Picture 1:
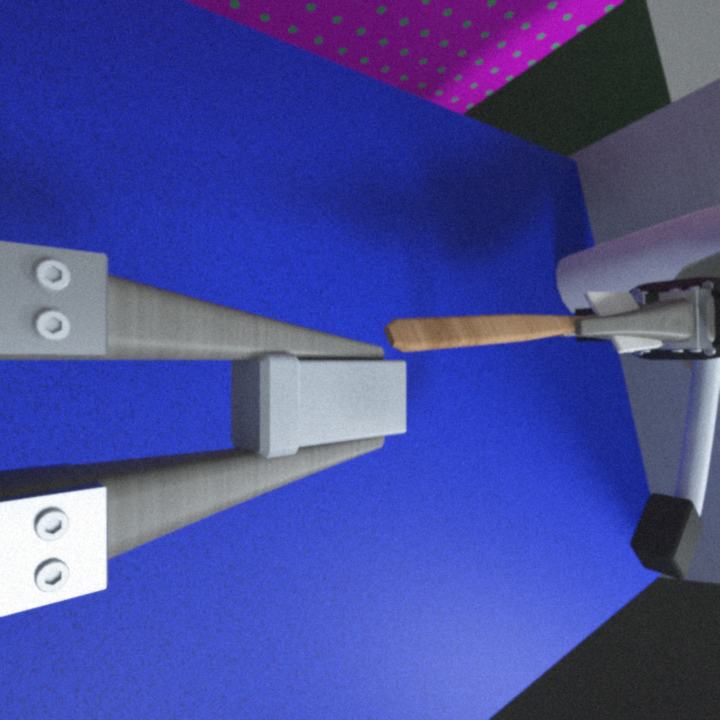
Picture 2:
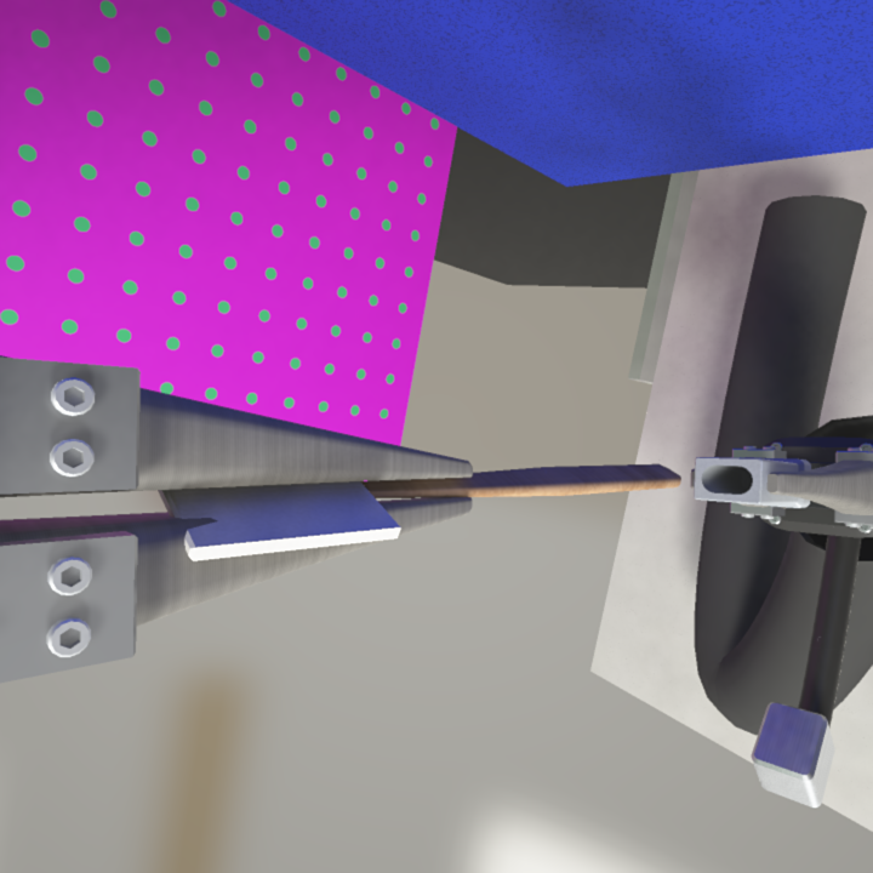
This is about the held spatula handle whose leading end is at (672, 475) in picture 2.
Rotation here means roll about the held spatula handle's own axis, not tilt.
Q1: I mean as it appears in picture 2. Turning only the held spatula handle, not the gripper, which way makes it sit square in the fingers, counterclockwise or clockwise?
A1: counterclockwise

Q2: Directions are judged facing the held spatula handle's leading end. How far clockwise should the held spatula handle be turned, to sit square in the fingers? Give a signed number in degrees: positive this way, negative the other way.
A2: +29
